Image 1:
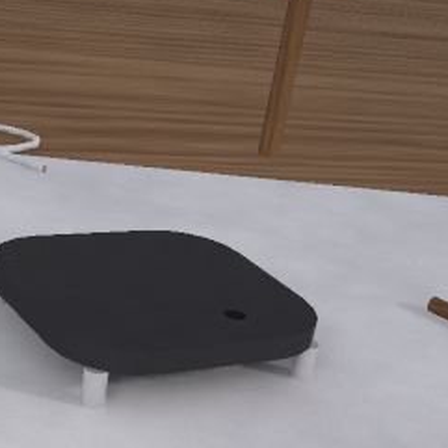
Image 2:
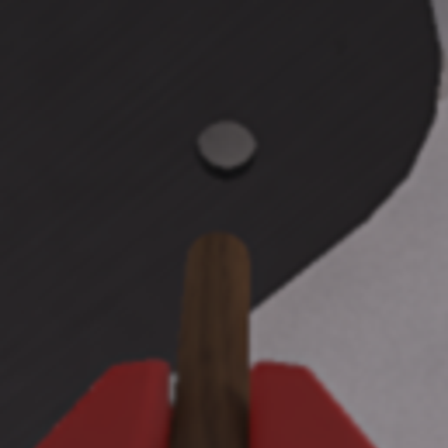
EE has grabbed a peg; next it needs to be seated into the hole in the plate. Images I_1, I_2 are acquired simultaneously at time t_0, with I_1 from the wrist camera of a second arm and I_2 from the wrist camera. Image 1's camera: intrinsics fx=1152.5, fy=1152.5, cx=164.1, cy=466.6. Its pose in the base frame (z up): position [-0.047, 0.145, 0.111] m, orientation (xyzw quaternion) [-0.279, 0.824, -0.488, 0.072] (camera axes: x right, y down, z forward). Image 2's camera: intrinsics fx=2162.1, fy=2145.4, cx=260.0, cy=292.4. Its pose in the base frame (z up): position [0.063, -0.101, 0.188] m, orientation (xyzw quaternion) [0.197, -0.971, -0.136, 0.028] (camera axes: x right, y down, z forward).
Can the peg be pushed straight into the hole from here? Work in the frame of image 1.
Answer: Yes. It's lined up and straight, so guide it straight in.
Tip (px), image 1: x=267, y=154
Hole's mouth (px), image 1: x=235, y=314
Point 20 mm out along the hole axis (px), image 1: x=253, y=226
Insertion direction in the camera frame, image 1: [-0.15, 0.84, 0.51]
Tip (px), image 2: x=218, y=260
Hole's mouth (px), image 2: x=226, y=151
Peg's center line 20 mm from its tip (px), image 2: x=213, y=349
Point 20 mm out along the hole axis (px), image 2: x=222, y=208
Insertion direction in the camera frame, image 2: [0.00, -0.27, 0.96]
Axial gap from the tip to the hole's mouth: 35.1 mm
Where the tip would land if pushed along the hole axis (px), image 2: x=226, y=151
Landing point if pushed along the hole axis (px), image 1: x=235, y=314
